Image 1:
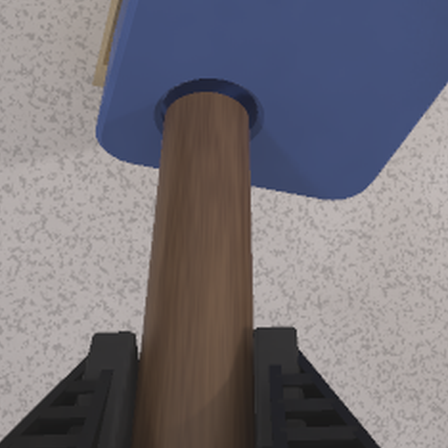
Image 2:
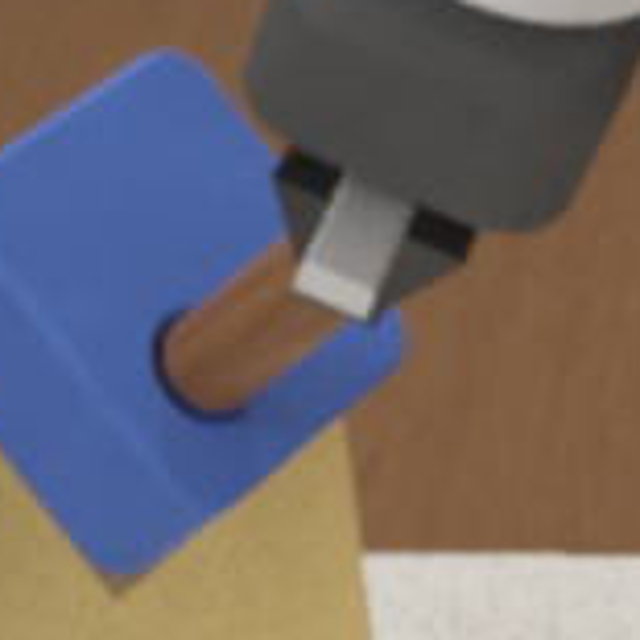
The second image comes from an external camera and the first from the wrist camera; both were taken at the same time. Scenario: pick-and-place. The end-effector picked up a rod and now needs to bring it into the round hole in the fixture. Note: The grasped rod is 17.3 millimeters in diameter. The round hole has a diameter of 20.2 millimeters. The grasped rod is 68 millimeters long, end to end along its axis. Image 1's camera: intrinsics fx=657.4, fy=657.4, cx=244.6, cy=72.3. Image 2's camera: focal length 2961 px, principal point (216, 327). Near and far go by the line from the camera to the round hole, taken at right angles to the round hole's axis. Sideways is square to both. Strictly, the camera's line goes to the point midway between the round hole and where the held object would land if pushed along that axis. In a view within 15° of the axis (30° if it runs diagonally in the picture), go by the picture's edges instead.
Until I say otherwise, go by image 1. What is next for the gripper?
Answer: It's lined up and straight, so guide it straight in.
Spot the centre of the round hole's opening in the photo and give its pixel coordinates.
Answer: (209, 118)
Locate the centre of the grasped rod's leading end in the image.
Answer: (206, 121)
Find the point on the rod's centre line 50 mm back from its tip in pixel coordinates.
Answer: (196, 371)
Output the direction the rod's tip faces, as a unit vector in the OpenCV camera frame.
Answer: [-0.01, -0.69, 0.73]
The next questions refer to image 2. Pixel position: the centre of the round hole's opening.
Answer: (208, 366)
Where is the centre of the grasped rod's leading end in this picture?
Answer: (209, 364)
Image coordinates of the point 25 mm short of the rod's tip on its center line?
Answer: (285, 303)
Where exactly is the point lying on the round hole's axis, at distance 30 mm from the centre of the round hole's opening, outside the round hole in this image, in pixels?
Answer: (300, 292)
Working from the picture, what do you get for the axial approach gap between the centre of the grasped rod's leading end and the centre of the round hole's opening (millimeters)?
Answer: 1.4 mm
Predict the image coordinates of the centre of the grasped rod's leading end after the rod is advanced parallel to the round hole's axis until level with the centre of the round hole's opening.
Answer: (205, 367)
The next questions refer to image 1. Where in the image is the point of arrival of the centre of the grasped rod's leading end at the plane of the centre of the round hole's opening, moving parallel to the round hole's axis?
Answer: (207, 116)
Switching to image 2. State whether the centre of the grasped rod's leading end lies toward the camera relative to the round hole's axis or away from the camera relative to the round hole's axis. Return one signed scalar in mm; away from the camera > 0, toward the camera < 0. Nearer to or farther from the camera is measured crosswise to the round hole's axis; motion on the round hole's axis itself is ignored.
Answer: -0.6
